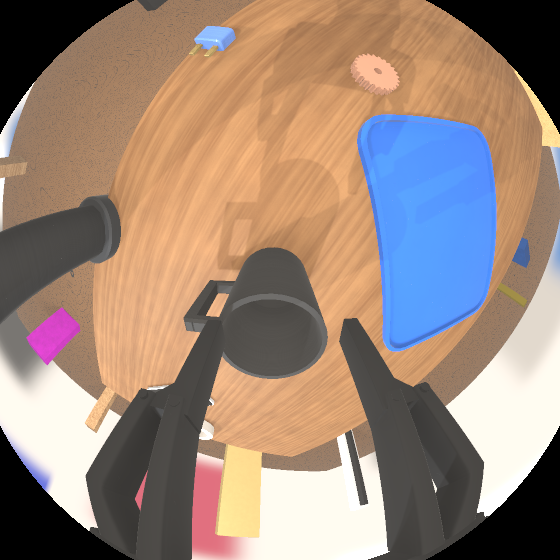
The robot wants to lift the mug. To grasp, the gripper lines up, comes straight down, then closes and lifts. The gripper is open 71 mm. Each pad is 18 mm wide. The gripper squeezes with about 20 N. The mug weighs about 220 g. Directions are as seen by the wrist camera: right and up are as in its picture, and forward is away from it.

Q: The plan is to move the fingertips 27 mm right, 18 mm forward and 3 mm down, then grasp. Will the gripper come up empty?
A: No.

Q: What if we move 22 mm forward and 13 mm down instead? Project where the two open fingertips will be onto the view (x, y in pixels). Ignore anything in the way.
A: [233, 342] and [331, 340]

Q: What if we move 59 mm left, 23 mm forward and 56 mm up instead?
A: [162, 248] and [248, 244]
